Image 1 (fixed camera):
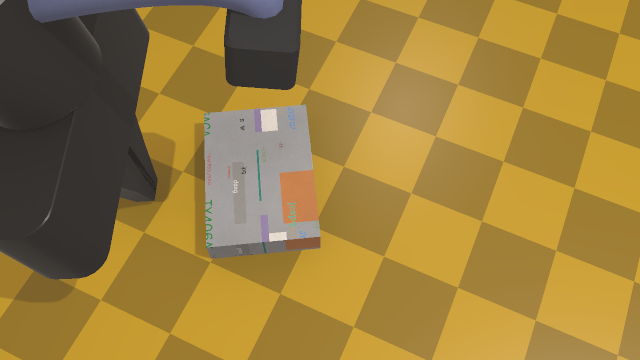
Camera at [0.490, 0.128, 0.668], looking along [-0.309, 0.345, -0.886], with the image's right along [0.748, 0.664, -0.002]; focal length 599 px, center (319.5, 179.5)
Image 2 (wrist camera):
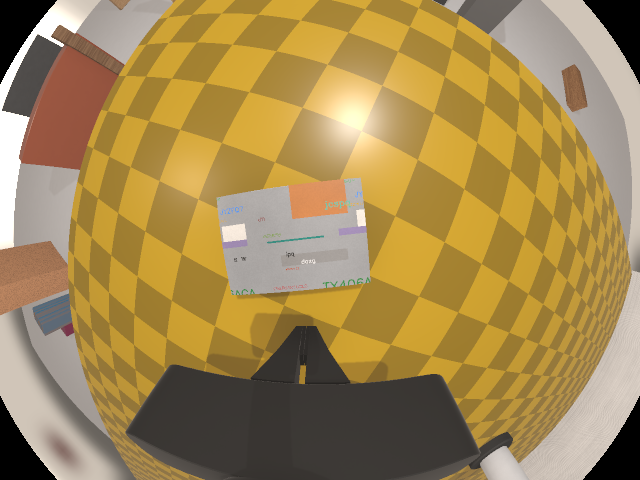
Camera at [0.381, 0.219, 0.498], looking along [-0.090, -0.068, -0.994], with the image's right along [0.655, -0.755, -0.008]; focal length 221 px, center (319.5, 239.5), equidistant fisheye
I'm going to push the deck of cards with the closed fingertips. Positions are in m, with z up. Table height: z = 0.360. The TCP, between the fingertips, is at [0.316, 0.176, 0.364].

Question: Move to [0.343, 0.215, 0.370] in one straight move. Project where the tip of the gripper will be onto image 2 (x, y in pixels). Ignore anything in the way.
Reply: [285, 267]

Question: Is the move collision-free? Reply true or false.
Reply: false

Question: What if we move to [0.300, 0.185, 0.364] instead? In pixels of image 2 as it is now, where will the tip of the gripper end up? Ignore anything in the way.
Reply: [282, 337]
